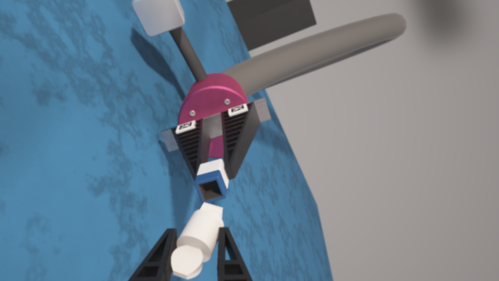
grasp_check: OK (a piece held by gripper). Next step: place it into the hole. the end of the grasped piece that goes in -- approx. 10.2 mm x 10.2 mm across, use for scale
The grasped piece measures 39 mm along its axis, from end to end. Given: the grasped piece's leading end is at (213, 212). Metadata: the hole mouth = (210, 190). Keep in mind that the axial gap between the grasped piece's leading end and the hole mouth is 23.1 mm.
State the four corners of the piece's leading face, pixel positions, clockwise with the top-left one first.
(204, 202), (222, 207), (221, 221), (204, 216)
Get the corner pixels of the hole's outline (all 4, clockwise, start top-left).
(198, 185), (215, 180), (221, 196), (204, 200)
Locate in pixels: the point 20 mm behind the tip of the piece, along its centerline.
(198, 240)
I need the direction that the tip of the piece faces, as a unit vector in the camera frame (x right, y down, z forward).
[0.30, -0.44, 0.84]
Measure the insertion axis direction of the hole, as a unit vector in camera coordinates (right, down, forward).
[0.06, -0.35, 0.94]
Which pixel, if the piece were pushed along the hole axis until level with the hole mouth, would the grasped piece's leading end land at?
(217, 188)
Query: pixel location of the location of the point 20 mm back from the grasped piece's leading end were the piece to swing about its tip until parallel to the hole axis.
(208, 238)
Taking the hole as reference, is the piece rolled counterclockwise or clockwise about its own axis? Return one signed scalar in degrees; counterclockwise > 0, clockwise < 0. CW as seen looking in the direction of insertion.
-24.3
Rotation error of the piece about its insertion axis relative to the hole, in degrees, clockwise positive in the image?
+24.3
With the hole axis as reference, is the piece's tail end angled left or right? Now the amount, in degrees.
12.6° left
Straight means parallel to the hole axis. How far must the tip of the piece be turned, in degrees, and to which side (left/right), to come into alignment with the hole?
12.6 degrees, left
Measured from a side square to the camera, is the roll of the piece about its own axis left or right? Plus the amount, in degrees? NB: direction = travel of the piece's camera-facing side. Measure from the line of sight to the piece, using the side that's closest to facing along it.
17.5° left
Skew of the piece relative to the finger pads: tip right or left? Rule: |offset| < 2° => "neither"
Right
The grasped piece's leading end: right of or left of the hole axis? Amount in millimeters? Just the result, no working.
4.0 mm right
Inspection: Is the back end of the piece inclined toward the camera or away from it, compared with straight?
The back end is inclined 9.8° away from the camera.
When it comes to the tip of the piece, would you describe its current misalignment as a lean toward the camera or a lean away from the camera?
Toward
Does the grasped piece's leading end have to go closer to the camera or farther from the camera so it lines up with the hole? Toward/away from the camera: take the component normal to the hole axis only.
Farther
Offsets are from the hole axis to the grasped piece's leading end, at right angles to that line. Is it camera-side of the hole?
Yes.
